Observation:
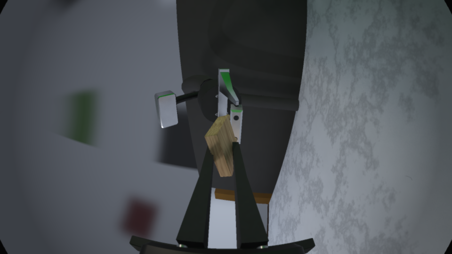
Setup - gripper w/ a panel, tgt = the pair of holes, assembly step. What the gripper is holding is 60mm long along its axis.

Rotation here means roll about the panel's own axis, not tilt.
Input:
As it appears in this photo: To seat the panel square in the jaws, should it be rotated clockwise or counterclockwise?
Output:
clockwise
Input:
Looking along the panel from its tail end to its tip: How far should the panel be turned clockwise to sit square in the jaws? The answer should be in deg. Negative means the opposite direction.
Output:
+18
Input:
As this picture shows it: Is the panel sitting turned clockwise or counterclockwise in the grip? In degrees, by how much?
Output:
counterclockwise, 18 deg
